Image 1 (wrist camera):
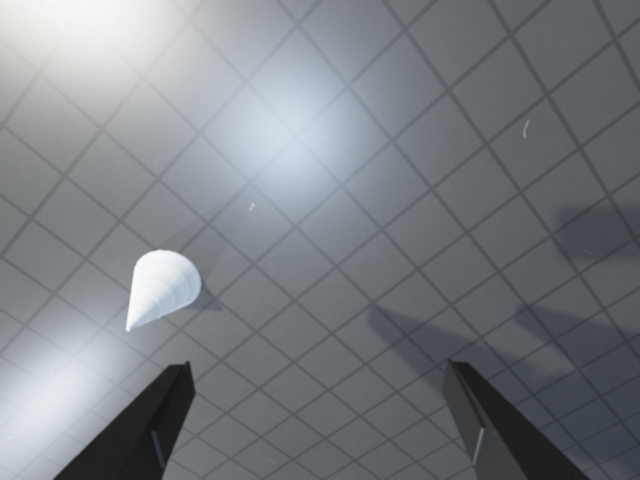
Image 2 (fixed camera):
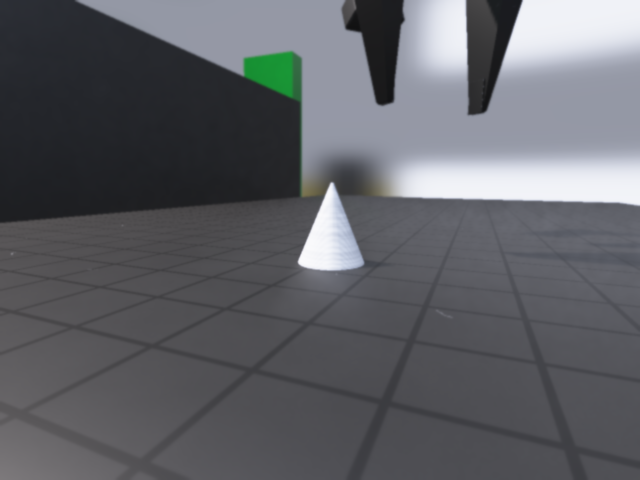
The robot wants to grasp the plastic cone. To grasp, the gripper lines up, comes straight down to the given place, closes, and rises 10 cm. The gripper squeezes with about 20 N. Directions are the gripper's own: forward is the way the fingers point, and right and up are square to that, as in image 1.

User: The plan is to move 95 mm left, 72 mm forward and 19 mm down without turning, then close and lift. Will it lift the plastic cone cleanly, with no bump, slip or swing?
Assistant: Yes.

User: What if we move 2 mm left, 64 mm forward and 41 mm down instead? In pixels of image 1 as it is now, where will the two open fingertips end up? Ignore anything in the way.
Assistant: (240, 345) and (388, 344)
